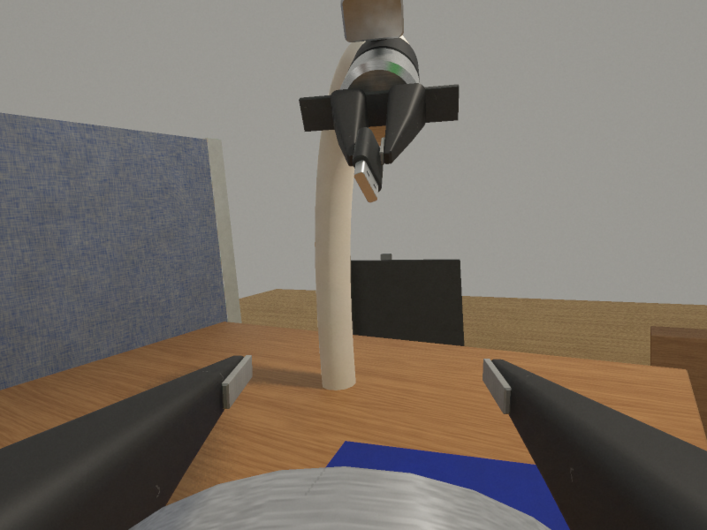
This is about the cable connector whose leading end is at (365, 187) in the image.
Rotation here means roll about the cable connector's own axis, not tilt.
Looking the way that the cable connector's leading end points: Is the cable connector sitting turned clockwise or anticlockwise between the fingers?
clockwise

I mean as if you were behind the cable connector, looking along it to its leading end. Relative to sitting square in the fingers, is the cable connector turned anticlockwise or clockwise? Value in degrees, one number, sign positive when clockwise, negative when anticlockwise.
19

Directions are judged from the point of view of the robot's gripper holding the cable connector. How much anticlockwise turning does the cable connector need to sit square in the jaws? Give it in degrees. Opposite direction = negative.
19

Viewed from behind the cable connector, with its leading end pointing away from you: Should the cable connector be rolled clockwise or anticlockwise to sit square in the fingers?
anticlockwise
